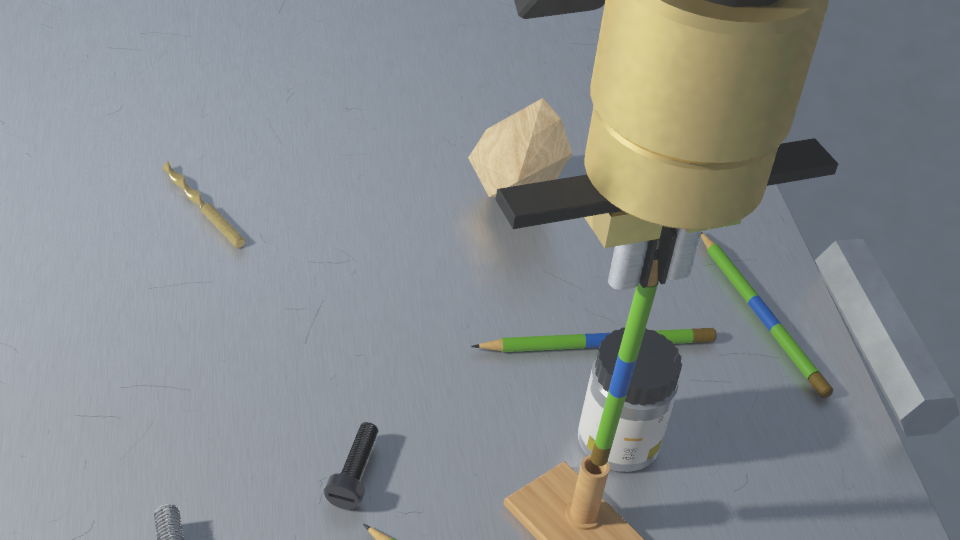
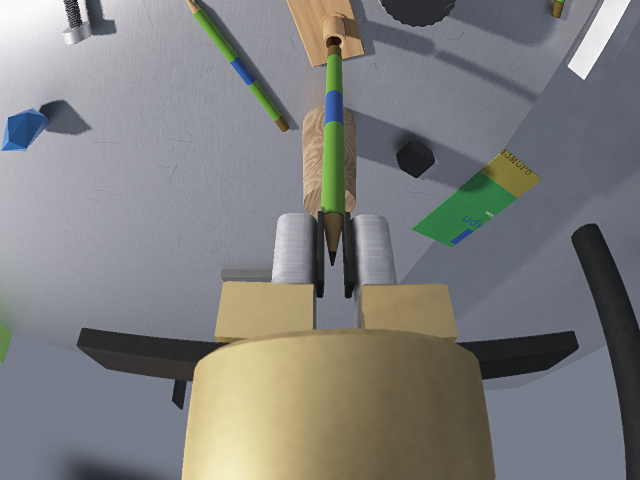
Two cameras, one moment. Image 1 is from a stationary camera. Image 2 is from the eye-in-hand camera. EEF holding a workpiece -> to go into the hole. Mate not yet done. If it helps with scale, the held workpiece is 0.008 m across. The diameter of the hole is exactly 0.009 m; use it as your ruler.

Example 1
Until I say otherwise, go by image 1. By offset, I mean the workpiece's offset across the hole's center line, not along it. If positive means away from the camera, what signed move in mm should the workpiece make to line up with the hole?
+1.5 mm
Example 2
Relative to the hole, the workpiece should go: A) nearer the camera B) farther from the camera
B
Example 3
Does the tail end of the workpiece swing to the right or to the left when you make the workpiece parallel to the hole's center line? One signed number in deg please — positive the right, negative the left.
-1
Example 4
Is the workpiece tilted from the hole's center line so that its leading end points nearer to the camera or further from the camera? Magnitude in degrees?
Further, 3°
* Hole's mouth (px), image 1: [595, 465]
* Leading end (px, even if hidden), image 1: [598, 460]
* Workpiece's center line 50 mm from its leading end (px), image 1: [617, 393]
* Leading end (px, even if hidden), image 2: [334, 50]
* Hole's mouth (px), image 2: [334, 43]
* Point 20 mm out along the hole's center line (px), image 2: [335, 56]
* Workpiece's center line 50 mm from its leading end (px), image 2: [334, 94]
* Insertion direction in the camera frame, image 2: [0.02, -0.80, 0.59]
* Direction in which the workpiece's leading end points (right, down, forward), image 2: [0.03, -0.83, 0.56]
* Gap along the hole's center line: 0.0066 m
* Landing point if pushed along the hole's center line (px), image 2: [334, 46]
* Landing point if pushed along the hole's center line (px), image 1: [596, 468]
